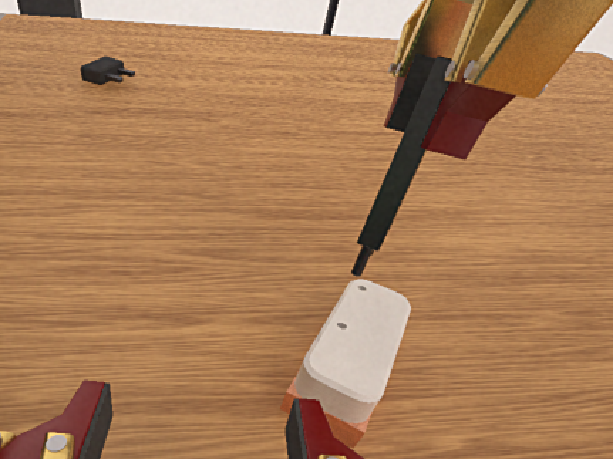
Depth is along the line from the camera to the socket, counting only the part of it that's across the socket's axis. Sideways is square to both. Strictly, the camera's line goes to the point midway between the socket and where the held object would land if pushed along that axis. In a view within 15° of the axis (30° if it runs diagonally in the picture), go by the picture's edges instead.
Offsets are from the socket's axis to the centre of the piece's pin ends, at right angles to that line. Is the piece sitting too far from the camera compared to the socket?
No
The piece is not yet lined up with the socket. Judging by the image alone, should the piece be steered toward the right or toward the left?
Toward the right
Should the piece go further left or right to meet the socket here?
right
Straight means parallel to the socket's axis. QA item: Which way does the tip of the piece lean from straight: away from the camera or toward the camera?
The tip leans 12° toward the camera.
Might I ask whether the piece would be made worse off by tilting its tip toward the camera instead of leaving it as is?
Yes
